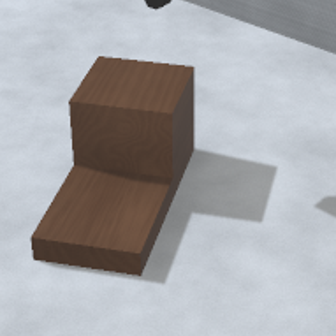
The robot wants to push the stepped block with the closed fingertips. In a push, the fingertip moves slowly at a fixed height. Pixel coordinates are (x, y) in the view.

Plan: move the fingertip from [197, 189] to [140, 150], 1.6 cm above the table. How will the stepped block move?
It slides, and turns counterclockwise by about 20° (seen from above).

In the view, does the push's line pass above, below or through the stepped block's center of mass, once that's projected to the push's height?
Above it

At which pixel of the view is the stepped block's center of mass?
[128, 147]
